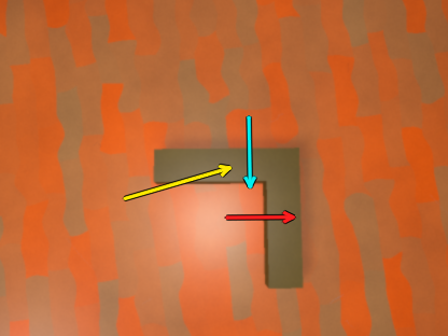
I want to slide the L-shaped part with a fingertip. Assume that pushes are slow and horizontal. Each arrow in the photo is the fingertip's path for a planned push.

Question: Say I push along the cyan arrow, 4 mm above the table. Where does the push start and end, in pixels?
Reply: From [248, 117] to [250, 186]

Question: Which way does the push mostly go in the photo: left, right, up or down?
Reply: down

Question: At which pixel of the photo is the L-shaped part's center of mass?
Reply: [249, 194]

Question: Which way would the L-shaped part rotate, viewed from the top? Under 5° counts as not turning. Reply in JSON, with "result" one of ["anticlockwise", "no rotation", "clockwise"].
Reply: {"result": "no rotation"}
